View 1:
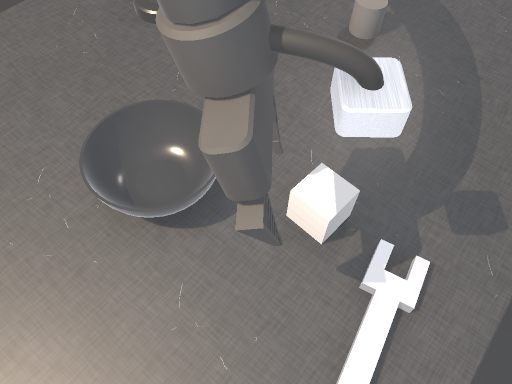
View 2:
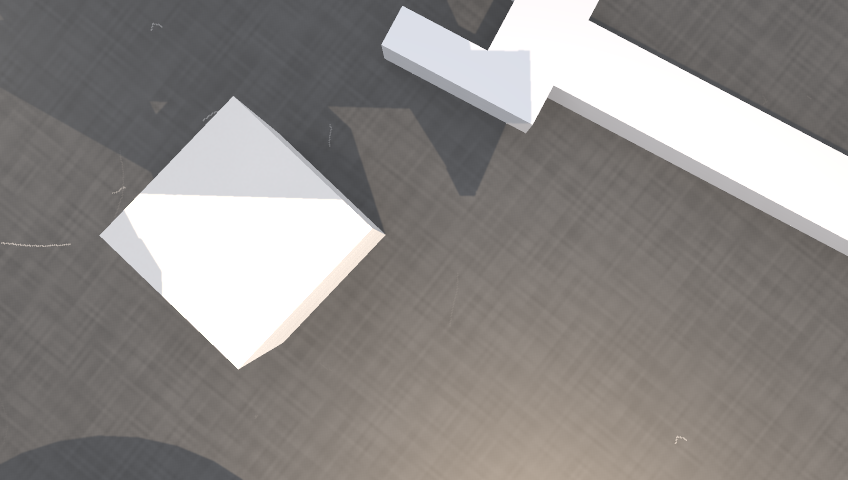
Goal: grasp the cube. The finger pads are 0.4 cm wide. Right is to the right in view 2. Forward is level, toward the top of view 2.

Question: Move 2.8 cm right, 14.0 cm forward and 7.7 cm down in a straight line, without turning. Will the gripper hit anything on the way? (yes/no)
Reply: no
